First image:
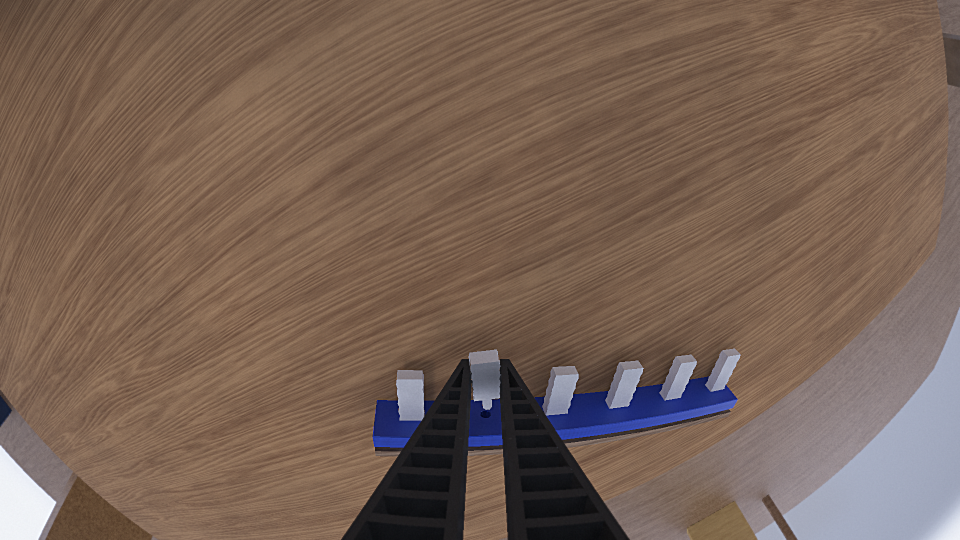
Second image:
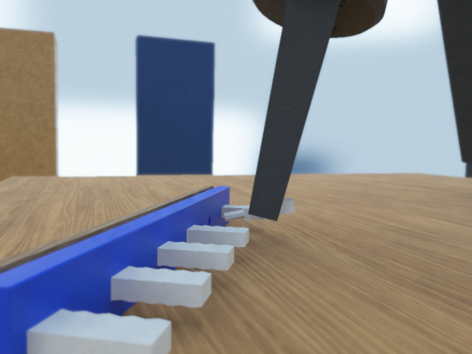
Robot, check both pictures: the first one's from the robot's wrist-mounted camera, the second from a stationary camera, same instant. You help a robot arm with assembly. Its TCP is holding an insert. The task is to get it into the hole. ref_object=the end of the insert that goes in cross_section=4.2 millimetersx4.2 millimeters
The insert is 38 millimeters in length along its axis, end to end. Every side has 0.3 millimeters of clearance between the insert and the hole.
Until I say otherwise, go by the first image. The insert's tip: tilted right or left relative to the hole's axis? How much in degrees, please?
right, 5 degrees
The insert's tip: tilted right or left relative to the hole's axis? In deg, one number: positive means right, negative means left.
5
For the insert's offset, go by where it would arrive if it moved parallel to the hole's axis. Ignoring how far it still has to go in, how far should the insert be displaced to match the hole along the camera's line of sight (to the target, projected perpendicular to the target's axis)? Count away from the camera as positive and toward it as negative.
+2.4 mm
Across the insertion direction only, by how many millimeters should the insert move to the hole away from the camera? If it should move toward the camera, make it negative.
+2.4 mm
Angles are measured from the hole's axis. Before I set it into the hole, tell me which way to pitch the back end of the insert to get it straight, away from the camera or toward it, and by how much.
Away from the camera by 13°
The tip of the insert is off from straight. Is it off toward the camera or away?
away
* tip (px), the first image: (487, 405)
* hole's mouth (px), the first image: (485, 414)
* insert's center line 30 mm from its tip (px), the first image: (484, 368)
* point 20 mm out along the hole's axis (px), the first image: (488, 385)
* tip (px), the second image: (224, 217)
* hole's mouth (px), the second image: (209, 220)
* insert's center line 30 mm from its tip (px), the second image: (279, 207)
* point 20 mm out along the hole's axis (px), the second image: (245, 222)
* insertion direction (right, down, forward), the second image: [-0.98, -0.03, 0.19]
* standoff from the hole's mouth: 8.6 mm
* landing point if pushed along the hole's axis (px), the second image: (209, 216)
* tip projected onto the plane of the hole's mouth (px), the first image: (485, 417)
